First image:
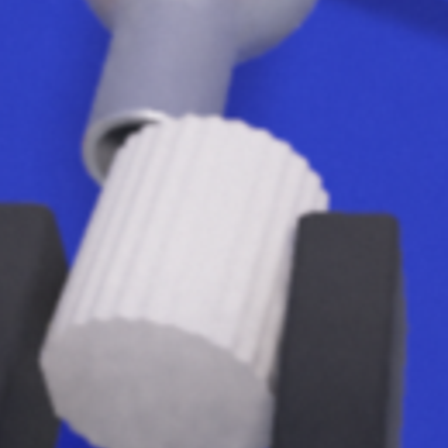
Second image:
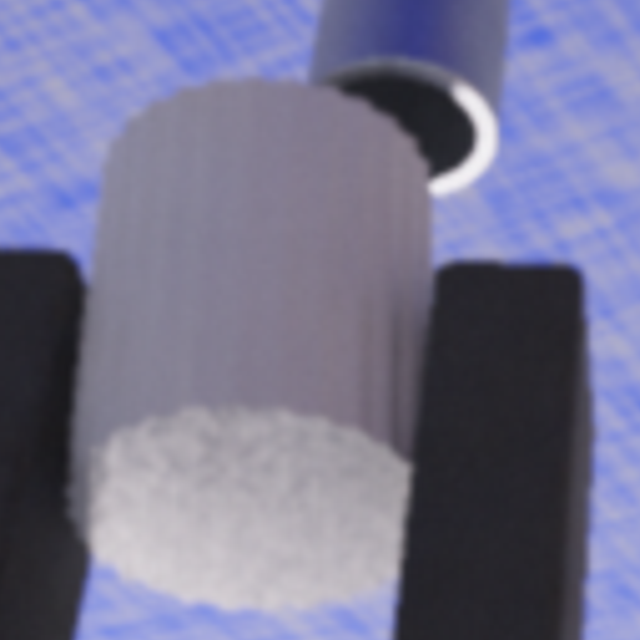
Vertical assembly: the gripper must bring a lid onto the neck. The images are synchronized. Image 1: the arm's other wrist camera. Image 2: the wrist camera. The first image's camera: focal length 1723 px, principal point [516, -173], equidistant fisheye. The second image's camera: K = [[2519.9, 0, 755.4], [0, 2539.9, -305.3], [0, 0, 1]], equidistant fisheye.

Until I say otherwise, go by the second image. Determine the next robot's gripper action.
Tilt the lid's tail end 5 deg to the left, pivoting on its leading end. Move the lid 6 mm to the right and 2 mm toward the viewer. Then slide it straight on.
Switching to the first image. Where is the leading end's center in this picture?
[220, 199]
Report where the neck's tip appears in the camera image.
[146, 161]
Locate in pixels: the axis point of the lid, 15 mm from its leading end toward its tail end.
[172, 350]
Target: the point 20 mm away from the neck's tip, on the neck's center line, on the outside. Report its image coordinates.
[100, 361]
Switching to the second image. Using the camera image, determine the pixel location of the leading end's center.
[266, 190]
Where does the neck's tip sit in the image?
[399, 131]
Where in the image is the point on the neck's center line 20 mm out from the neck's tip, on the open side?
[357, 453]
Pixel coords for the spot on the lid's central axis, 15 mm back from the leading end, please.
[254, 436]
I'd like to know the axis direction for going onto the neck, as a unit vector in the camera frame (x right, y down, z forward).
[0.00, -0.61, 0.79]
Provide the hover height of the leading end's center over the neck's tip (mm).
4 mm
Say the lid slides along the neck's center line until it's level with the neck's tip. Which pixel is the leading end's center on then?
[277, 131]
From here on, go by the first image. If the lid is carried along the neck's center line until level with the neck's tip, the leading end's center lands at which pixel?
[226, 162]
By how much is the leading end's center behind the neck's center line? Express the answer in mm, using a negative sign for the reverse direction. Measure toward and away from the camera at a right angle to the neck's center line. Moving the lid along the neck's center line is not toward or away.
-2
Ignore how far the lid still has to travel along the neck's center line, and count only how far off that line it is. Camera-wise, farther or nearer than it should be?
Nearer
